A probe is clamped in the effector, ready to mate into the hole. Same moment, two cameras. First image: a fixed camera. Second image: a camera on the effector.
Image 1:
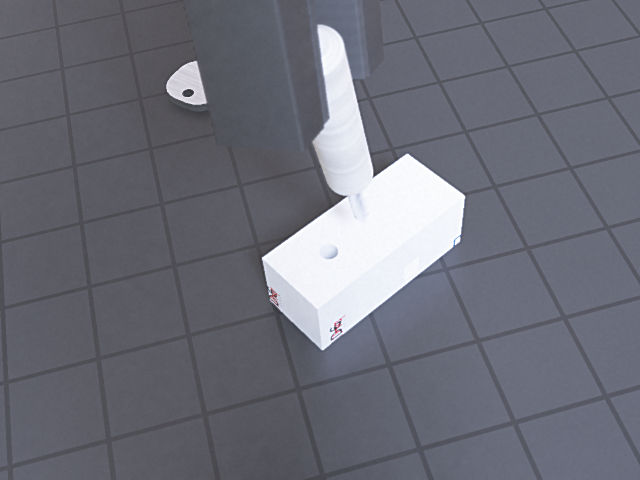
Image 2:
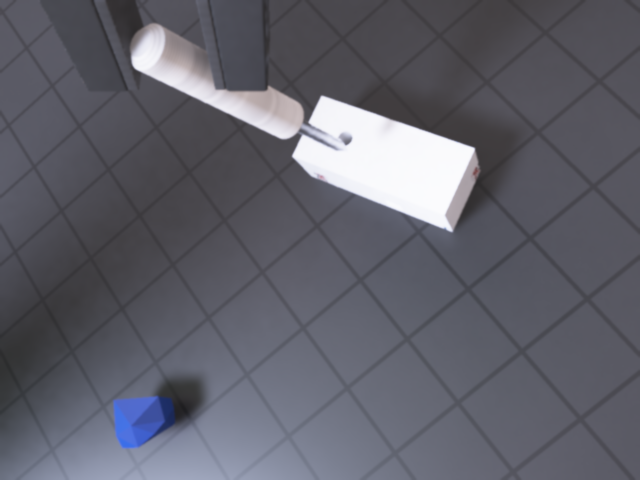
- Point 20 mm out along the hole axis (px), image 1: x=324, y=200
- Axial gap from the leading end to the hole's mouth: 11.0 mm
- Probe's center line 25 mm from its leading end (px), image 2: x=295, y=123
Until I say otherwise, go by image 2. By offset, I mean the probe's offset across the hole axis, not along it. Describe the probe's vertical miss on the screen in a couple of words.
Too far down
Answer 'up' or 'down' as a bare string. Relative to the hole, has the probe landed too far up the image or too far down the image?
down
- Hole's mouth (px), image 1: x=329, y=251
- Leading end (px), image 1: x=363, y=222
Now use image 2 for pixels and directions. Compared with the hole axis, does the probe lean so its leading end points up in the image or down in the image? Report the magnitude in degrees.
1.0 degrees up
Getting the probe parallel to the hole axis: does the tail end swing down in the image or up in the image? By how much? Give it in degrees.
1.0 degrees up
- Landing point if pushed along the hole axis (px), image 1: x=364, y=249
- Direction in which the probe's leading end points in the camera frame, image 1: [0.15, 0.34, 0.93]
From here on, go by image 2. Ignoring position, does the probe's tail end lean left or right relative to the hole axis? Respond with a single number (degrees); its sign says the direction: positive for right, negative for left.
-18.0
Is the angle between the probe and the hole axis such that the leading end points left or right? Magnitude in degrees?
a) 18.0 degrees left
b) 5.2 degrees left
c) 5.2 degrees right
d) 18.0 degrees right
d
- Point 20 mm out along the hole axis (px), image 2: x=326, y=113
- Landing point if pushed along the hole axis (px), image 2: x=356, y=163
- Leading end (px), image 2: x=347, y=150
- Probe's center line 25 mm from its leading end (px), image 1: x=351, y=180
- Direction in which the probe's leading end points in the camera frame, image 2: [0.58, 0.18, 0.80]
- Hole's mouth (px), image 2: x=345, y=138
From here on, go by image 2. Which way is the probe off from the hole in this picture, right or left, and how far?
Right, 3.6 mm
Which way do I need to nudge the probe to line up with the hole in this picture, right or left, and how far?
Left, 3.6 mm
